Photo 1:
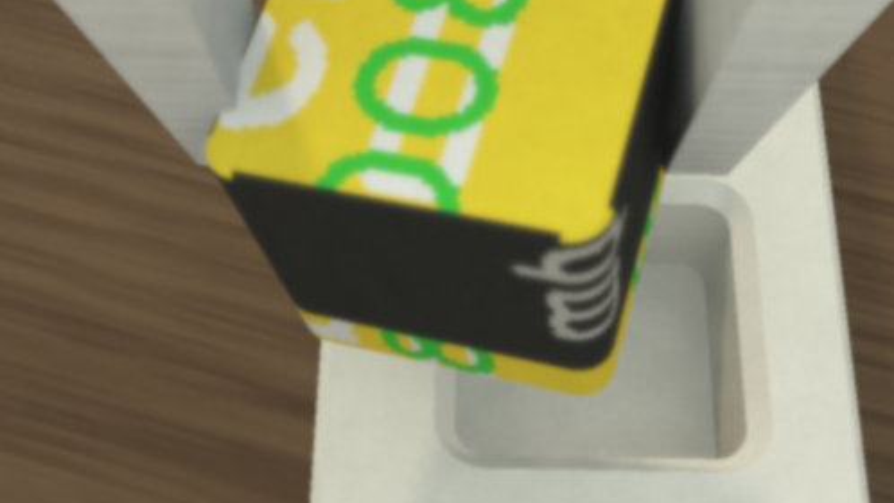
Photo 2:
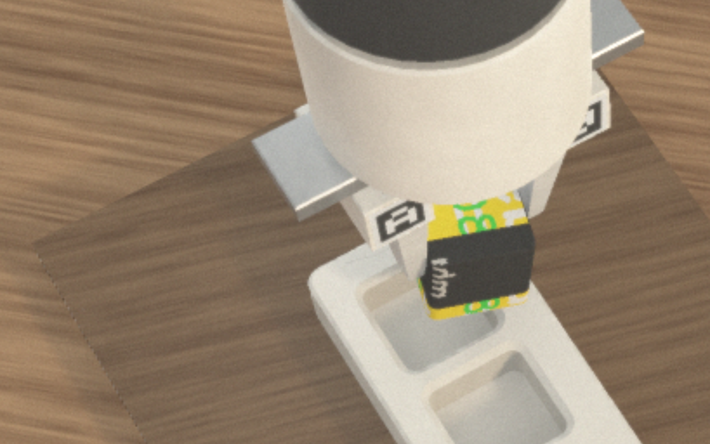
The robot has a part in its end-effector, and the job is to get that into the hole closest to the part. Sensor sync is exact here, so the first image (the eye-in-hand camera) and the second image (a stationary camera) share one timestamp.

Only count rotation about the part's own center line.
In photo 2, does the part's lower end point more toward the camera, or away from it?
Away
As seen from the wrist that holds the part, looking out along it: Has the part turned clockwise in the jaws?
Yes
